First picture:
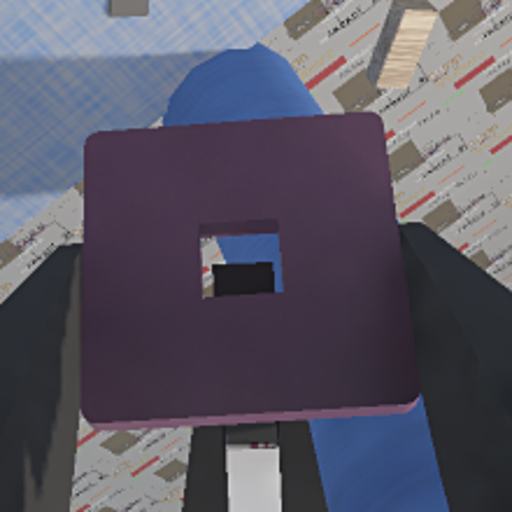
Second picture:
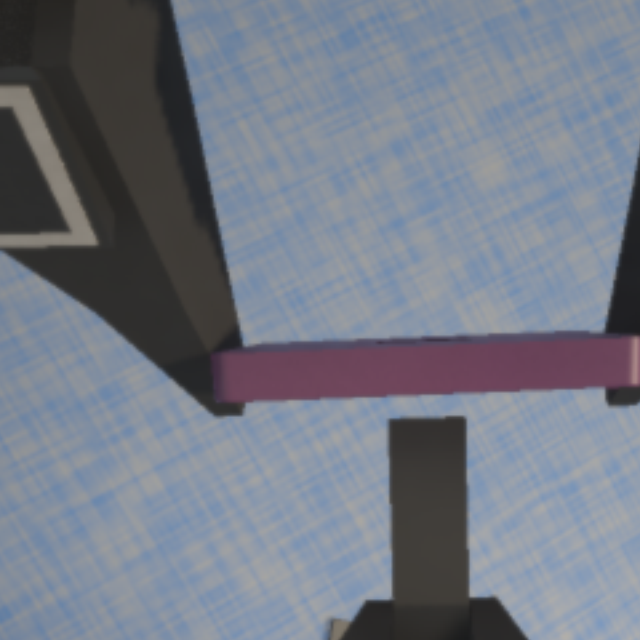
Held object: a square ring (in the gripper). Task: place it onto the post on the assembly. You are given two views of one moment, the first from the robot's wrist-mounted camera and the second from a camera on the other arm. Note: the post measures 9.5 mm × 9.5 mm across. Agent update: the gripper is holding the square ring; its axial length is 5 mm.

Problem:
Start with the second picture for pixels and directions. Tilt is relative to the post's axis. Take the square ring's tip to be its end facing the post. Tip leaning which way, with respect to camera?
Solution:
Away from the camera.
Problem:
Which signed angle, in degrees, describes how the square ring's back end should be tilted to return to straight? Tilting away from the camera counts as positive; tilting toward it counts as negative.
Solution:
+11°
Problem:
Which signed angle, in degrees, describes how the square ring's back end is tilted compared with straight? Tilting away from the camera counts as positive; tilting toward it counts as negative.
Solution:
-11°
